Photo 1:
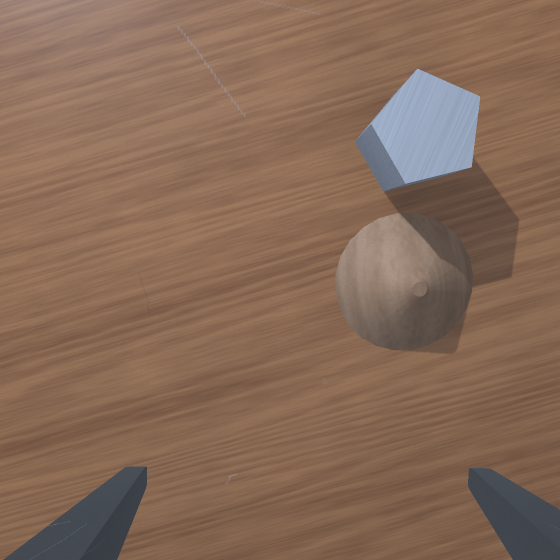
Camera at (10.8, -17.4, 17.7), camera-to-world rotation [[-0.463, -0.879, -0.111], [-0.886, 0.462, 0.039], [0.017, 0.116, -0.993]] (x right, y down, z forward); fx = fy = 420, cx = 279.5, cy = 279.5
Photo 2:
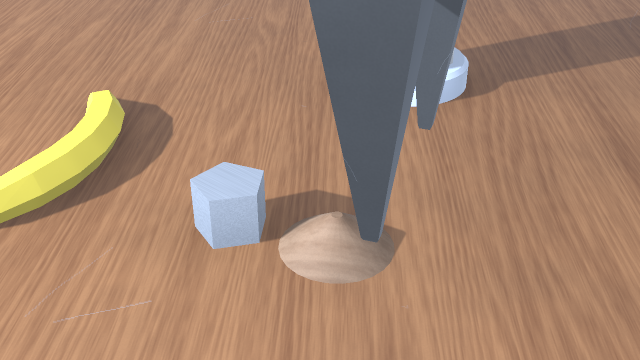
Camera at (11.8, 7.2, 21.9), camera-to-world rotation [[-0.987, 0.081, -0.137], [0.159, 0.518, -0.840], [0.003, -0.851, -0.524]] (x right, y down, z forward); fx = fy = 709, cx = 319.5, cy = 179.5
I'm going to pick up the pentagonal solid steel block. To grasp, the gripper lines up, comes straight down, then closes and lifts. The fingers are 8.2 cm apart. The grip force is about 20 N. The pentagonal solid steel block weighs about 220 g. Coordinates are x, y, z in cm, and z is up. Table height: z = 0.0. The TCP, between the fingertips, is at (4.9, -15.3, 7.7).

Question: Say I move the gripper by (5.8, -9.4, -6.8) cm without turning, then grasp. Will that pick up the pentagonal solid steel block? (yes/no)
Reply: yes

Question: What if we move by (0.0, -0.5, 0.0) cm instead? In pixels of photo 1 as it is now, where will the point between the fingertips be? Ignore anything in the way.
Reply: (325, 467)
